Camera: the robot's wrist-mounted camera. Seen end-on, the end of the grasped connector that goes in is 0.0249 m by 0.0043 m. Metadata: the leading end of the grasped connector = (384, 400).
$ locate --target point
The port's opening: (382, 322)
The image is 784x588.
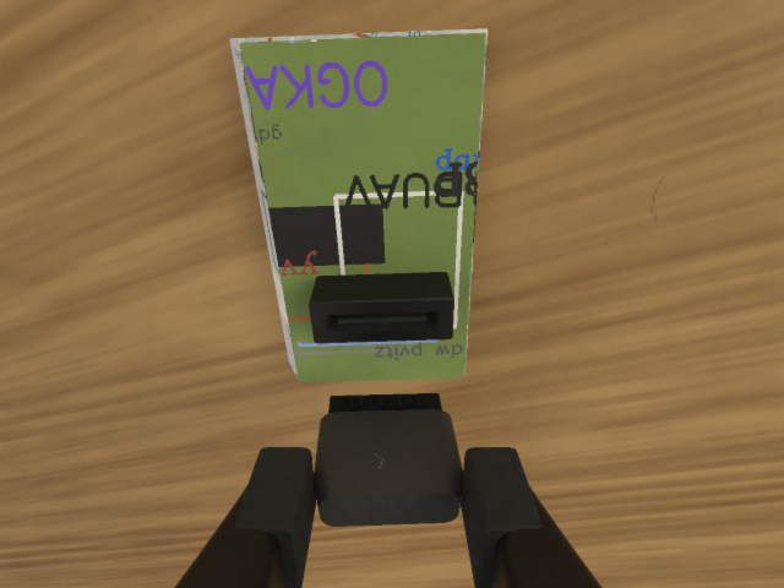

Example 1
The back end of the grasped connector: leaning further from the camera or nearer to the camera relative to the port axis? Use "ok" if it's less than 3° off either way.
ok
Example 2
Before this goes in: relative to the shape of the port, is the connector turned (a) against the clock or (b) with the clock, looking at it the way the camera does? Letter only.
b
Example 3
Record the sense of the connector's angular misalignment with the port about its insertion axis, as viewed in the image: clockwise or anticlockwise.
clockwise
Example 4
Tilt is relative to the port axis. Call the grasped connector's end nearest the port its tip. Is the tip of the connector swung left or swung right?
It's swung left.
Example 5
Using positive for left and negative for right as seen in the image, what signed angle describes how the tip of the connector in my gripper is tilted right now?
2°
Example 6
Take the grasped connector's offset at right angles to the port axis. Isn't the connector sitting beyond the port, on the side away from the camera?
Yes
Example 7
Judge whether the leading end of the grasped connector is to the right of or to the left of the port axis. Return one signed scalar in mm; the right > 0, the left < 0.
1
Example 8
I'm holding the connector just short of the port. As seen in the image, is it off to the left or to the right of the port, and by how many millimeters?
To the right, 1 mm
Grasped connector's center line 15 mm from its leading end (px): (387, 450)
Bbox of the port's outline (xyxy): [324, 311, 439, 332]
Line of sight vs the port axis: 33°
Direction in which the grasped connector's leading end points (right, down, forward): [-0.04, -0.50, 0.87]
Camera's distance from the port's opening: 10.4 cm
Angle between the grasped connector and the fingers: 5°
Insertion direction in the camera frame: [0.00, -0.52, 0.85]
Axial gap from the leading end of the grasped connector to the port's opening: 7 mm
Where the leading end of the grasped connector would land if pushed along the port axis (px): (384, 382)
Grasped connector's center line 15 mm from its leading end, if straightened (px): (384, 452)
